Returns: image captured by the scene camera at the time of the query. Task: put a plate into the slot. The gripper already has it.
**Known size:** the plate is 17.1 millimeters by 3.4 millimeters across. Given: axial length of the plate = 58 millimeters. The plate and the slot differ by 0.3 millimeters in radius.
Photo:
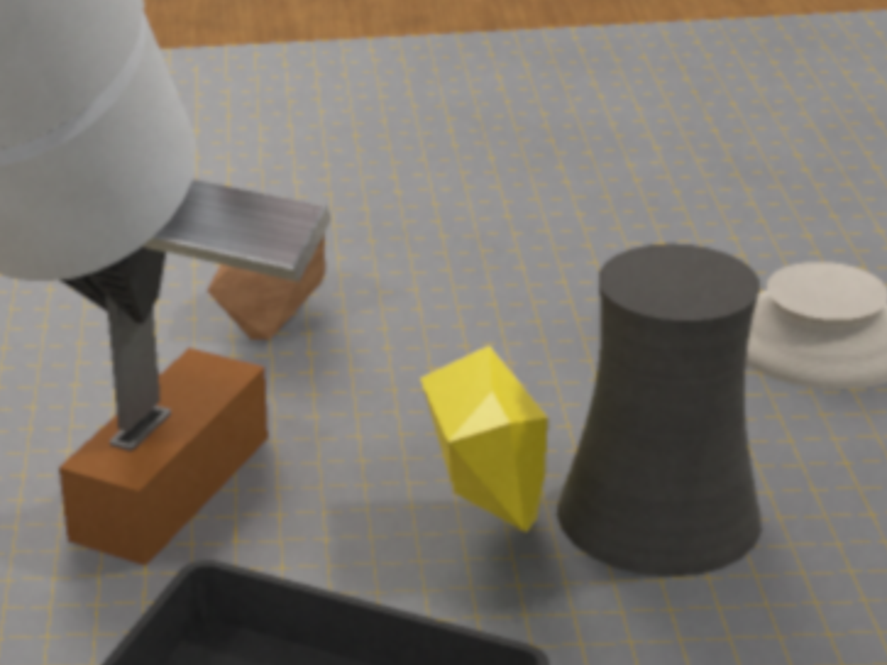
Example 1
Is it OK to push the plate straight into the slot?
Yes. It's lined up and straight, so guide it straight in.

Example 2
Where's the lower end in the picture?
(139, 415)

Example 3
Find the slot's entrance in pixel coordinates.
(140, 425)

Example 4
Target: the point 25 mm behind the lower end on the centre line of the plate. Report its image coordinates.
(133, 338)

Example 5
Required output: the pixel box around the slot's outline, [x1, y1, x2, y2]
[117, 408, 162, 443]

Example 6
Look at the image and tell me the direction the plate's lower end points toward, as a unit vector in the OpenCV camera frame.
[0.05, 0.84, 0.54]

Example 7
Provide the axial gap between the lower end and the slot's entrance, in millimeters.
3 mm

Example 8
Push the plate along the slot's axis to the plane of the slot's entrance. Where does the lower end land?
(140, 425)
